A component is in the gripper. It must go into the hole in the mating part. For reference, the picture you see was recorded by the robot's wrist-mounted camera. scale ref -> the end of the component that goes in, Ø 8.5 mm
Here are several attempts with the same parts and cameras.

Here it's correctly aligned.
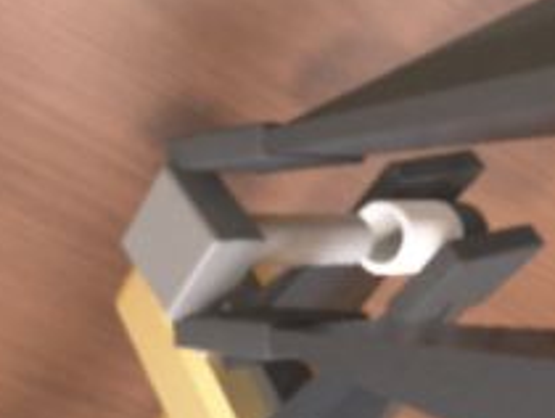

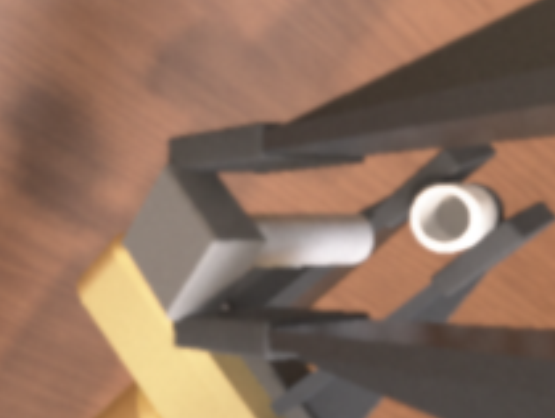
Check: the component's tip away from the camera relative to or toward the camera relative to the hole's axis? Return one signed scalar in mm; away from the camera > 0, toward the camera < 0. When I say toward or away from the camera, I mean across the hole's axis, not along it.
6.9

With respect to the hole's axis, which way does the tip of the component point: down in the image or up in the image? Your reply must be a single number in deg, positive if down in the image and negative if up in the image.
6

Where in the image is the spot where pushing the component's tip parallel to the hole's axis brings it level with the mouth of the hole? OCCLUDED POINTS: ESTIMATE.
[408, 227]

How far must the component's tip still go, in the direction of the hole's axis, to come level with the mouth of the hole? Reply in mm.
Hard to tell from nearly end-on: about 16 to 36 mm. A look from the side would help.

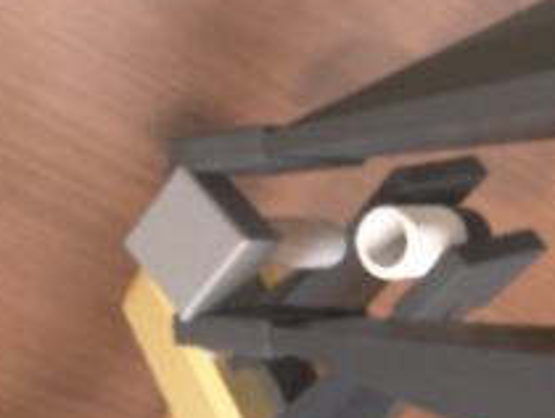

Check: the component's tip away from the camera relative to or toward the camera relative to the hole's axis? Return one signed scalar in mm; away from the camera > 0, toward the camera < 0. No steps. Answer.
4.5

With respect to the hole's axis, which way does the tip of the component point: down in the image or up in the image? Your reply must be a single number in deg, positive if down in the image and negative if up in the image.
1

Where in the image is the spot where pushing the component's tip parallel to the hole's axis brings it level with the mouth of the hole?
[364, 240]

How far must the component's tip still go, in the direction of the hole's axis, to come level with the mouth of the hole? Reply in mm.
9.8 mm

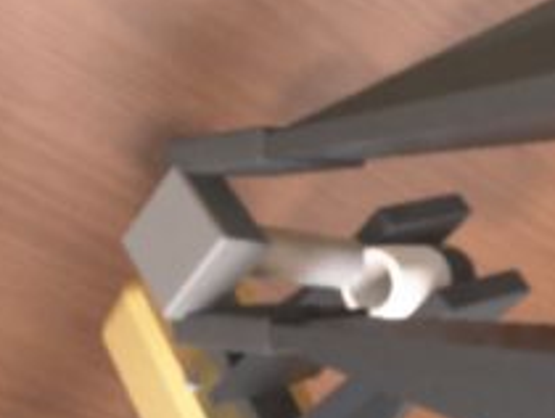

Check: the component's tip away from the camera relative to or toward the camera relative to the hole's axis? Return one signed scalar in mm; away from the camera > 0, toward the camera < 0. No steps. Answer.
-0.6

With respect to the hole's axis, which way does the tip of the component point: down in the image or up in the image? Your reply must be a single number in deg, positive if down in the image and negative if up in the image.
6

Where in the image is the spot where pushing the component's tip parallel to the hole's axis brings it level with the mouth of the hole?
[370, 262]

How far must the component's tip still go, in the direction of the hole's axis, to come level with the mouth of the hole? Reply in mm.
5.7 mm

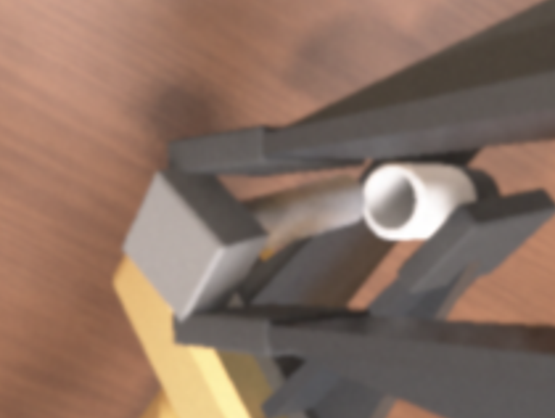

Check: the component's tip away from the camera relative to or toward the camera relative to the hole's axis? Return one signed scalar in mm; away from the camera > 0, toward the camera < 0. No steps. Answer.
4.9

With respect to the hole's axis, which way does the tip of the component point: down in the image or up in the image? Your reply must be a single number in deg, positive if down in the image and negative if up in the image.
-11

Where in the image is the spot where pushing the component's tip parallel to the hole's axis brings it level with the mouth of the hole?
[367, 198]

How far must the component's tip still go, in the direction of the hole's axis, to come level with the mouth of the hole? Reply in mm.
4.8 mm

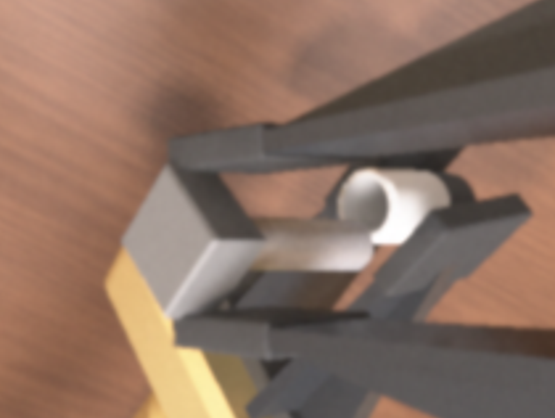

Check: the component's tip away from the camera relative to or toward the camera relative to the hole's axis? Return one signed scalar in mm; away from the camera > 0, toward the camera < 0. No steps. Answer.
-0.3

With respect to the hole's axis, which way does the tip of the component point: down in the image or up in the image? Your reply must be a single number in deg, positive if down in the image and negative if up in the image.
2

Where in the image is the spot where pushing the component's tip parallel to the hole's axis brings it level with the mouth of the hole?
[367, 244]

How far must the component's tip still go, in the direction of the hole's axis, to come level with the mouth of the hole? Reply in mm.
2.8 mm

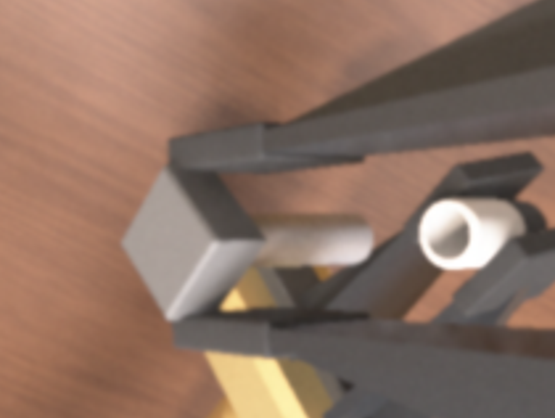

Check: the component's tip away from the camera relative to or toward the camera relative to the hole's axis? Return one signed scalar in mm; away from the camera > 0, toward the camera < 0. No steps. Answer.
-1.8

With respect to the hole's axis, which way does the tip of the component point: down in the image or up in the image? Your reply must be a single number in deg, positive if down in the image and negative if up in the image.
0

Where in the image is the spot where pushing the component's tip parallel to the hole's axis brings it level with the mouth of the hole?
[456, 234]

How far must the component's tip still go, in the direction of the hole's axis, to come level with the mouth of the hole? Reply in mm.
27.1 mm

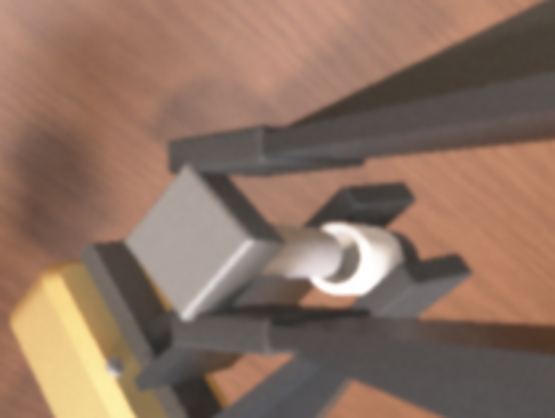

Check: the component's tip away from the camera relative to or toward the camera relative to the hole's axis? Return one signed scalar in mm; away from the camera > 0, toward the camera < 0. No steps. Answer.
0.2

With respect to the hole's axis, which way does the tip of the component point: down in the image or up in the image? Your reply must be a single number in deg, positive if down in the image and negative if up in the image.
0

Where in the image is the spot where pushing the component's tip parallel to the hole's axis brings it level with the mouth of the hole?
[334, 254]

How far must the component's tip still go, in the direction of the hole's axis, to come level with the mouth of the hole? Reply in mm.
4.8 mm
